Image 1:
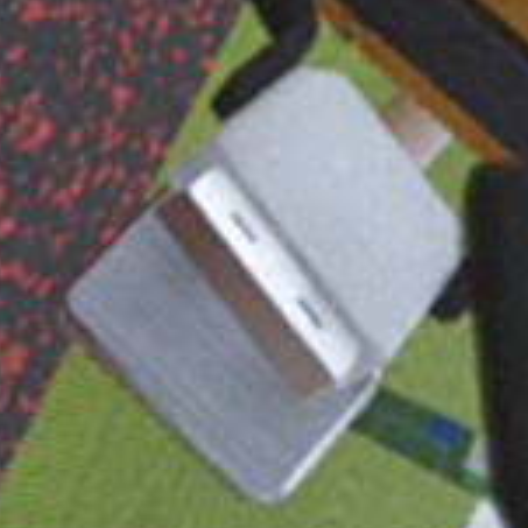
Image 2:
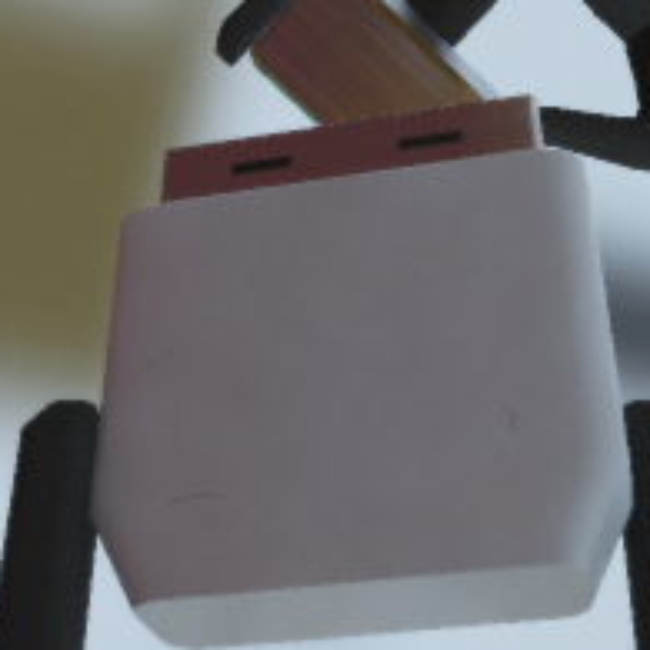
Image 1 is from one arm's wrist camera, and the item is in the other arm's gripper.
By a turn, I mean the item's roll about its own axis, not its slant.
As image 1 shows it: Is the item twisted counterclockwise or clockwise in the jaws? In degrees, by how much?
Clockwise, 12°
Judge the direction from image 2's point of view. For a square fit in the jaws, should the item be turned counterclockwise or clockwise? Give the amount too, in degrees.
Clockwise, 12°
